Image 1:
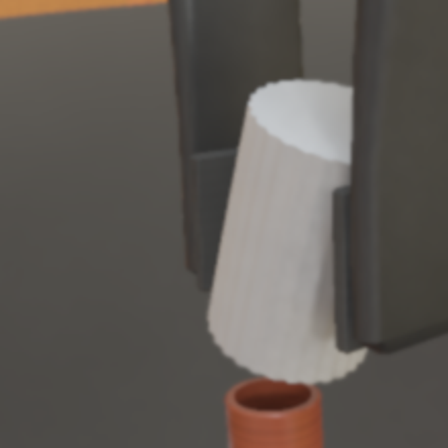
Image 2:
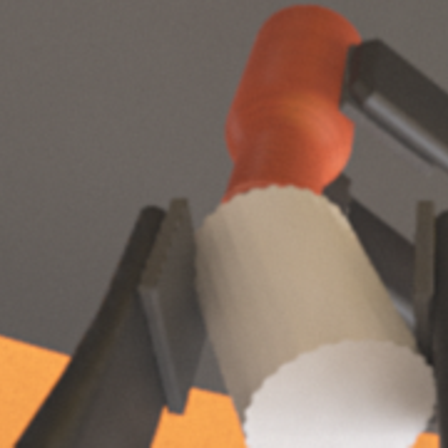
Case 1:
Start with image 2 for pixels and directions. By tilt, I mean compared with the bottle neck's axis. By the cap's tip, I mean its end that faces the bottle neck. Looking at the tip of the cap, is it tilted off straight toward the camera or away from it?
Away

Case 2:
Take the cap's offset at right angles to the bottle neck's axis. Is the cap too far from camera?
No

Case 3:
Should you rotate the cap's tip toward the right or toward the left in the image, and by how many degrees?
Toward the right, 21°

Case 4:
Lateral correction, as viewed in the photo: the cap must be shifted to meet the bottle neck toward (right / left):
Left

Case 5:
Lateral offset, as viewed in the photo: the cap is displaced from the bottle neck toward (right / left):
Right

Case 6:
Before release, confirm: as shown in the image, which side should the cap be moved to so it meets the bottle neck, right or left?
Left
